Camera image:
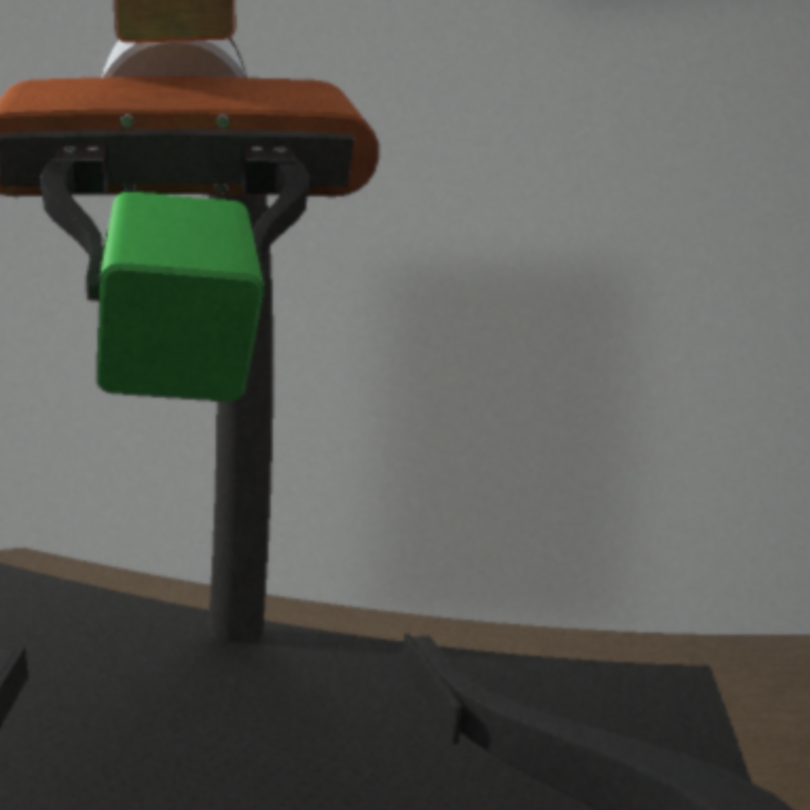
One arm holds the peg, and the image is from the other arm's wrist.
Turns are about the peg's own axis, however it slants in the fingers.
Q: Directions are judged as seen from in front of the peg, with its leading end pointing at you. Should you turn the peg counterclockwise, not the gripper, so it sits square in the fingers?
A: Yes
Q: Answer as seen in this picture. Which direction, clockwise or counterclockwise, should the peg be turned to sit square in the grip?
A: Counterclockwise
